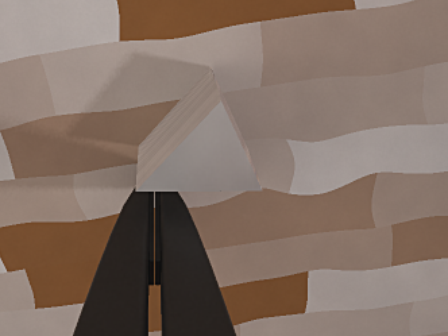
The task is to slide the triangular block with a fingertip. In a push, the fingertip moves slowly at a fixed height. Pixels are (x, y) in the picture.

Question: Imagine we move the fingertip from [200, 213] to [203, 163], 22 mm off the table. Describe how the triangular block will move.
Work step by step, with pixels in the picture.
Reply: In the picture, it goes mostly up.
The center of mass is at [201, 140]. Projected to the push's height, it's at [203, 148].
The push's line passes through the center of mass.
Pushing up, through the center of mass, slides it with almost no turn.
Answer: It slides along with almost no turn.
